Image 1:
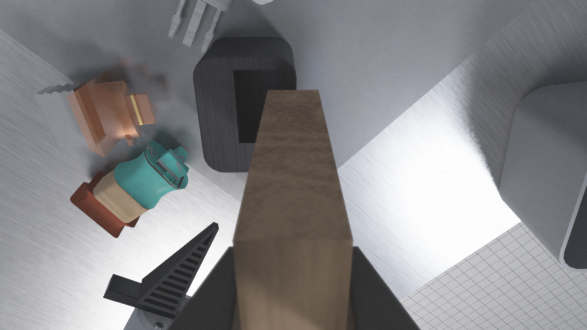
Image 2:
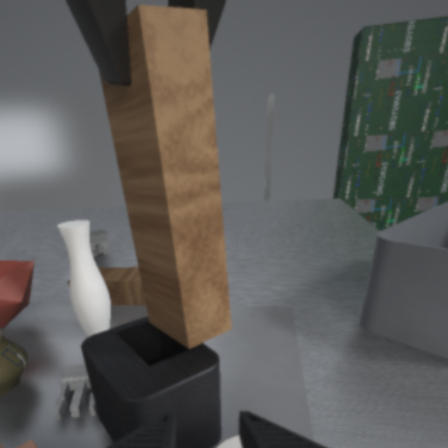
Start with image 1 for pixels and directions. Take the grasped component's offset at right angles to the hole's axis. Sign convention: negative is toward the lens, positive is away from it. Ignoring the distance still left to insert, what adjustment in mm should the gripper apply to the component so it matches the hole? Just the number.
-7.9

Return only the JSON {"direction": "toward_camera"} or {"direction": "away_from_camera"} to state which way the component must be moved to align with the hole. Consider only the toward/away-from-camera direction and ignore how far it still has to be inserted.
{"direction": "toward_camera"}

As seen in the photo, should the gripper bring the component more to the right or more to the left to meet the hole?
It should bring it more to the left.

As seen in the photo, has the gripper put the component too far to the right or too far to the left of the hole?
It has put it too far to the right.

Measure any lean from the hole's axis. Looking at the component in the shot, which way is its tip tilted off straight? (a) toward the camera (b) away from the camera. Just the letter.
b

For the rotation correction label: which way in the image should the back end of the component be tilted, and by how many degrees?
Right, 2°

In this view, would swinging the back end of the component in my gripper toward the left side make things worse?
Yes
